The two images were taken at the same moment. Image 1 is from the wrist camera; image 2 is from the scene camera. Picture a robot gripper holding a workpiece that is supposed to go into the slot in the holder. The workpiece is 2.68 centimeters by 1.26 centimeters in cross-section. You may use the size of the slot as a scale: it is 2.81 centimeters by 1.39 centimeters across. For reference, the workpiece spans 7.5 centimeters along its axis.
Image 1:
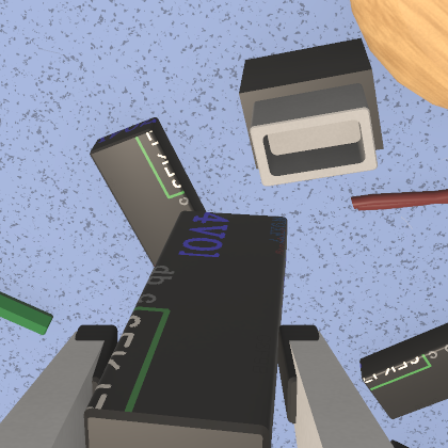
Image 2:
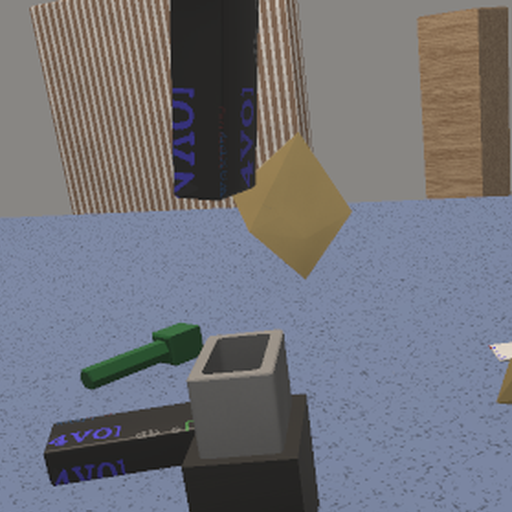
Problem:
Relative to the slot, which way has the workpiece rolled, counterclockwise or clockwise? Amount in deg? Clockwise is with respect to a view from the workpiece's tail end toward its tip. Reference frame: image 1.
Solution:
Clockwise, 12°

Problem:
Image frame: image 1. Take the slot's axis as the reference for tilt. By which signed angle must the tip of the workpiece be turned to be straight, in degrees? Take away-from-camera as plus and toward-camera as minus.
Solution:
-8°

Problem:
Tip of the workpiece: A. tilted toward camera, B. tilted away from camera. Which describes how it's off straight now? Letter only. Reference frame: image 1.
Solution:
B

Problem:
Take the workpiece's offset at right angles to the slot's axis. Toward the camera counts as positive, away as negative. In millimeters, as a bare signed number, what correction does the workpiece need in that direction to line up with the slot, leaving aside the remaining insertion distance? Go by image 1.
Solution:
7.9

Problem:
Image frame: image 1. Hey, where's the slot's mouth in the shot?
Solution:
[313, 148]

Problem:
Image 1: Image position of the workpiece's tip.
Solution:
[233, 235]

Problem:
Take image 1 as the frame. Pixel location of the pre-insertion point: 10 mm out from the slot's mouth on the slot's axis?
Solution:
[315, 164]

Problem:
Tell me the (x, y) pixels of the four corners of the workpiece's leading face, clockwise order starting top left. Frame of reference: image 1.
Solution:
[183, 212], [284, 218], [282, 258], [183, 252]

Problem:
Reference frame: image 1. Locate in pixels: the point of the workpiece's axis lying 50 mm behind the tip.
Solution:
[201, 355]

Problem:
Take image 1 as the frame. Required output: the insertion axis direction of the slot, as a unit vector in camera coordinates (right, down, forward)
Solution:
[0.10, -0.41, 0.91]

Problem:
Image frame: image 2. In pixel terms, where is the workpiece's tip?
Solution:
[216, 192]

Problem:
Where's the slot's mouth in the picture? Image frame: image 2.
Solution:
[237, 352]

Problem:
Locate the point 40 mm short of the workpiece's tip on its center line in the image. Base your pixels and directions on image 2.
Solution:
[216, 14]

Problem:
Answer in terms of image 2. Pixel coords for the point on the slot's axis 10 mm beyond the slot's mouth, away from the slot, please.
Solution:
[231, 312]

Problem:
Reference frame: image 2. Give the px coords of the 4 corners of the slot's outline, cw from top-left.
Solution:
[217, 338], [271, 333], [260, 369], [200, 375]

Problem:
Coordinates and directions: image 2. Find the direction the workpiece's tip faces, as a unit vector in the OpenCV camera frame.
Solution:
[-0.02, 0.91, 0.41]

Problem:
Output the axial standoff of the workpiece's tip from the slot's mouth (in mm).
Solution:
35.2 mm

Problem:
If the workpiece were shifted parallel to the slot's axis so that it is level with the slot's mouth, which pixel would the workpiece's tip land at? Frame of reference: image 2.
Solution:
[236, 327]

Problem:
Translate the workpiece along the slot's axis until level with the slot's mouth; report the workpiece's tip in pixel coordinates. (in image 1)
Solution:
[242, 170]

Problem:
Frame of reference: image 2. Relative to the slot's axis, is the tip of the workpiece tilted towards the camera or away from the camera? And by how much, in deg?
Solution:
Away, 1°

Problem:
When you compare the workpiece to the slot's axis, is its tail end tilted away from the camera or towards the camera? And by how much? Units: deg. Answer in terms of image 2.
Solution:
Towards, 1°
